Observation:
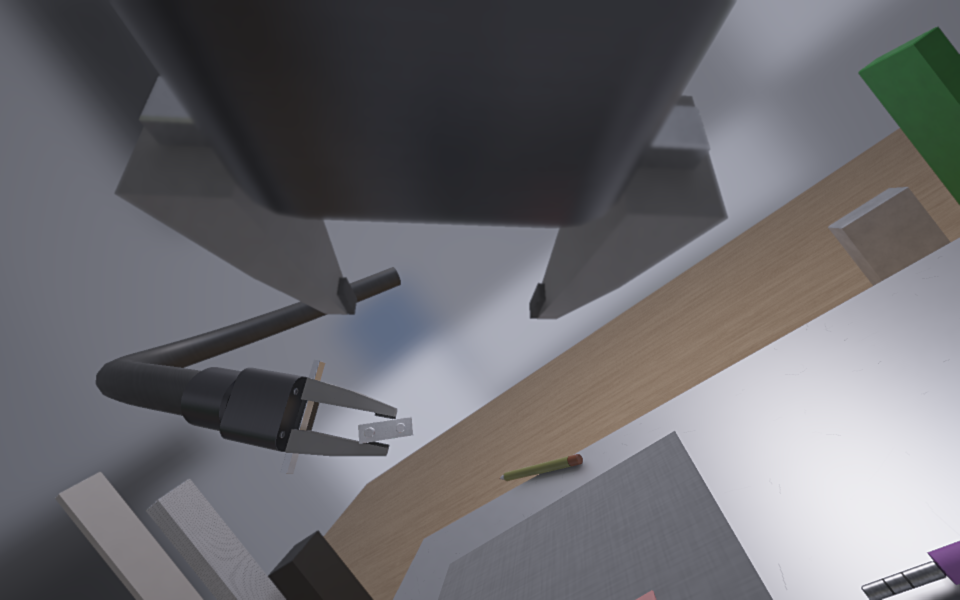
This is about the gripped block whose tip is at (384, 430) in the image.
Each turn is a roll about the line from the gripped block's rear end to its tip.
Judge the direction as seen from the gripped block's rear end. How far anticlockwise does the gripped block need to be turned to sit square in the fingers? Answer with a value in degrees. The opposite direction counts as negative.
18

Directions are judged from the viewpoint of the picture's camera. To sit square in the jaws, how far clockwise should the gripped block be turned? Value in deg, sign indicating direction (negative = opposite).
18
